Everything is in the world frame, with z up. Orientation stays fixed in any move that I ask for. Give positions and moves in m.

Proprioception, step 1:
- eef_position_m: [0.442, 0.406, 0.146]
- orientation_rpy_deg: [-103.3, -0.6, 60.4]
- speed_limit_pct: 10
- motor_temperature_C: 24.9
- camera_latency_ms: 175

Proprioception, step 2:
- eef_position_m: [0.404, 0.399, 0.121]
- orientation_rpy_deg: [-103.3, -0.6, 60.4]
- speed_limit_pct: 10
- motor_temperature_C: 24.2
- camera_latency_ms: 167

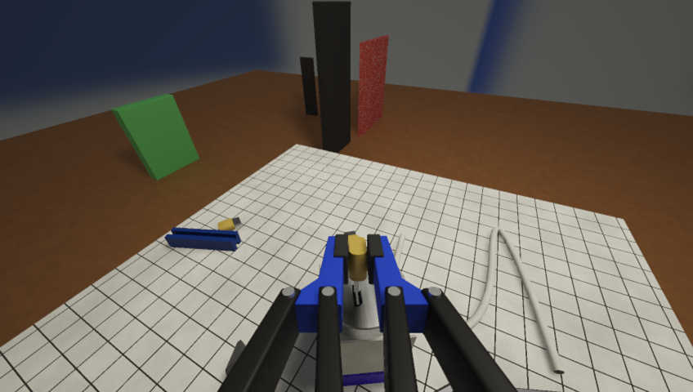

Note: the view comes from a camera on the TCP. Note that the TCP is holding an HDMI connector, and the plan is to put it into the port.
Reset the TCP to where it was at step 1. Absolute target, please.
[0.442, 0.406, 0.146]
